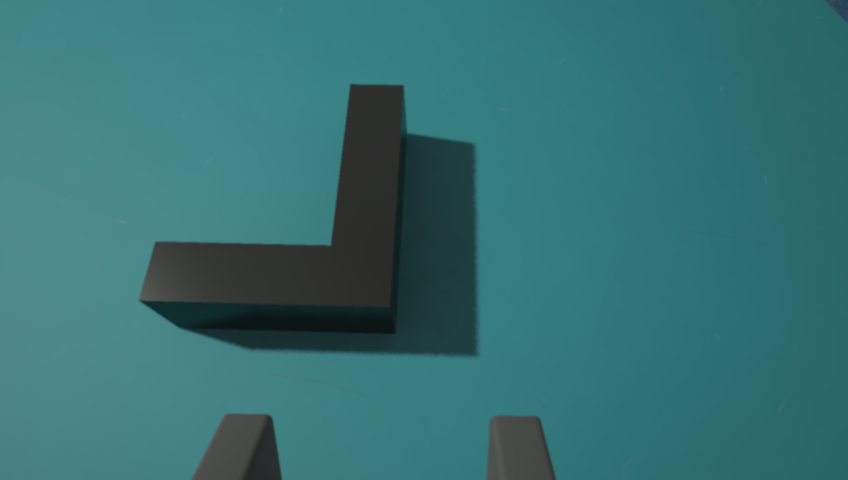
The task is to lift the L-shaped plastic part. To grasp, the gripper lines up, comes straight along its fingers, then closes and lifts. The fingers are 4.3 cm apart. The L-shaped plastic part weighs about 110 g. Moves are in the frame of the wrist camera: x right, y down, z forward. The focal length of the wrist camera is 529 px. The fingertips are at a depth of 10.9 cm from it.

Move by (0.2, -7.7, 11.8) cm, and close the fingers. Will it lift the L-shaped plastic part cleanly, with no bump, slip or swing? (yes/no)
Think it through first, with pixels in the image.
Open fingertips: (358, 163) and (458, 163)
Their height above the table: 1.4 cm
Way in: a finger hits the L-shaped plastic part at (333, 223).
Answer: no
